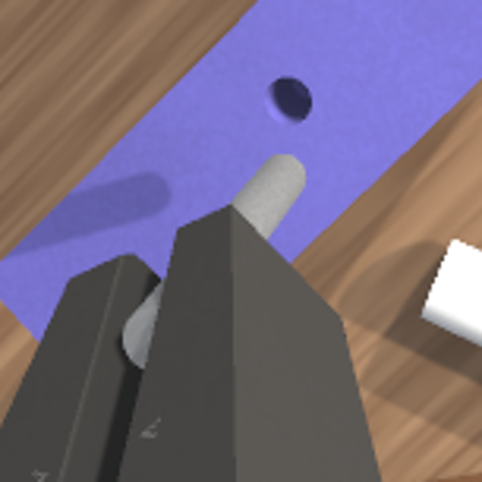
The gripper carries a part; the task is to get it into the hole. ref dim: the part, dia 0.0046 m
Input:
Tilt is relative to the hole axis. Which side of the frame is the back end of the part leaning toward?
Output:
Right
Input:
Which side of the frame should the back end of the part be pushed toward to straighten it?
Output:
Left
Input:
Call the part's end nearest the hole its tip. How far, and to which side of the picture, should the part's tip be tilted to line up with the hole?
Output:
3° to the right
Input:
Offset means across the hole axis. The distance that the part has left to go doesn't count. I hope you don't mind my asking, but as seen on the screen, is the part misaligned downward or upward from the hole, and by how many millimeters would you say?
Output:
Downward, 4.6 mm
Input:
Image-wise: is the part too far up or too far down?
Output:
Too far down
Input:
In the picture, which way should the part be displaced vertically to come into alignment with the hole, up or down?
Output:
Up
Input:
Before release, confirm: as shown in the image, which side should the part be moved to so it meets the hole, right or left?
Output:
Left
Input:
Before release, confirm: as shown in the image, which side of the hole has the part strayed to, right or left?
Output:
Right
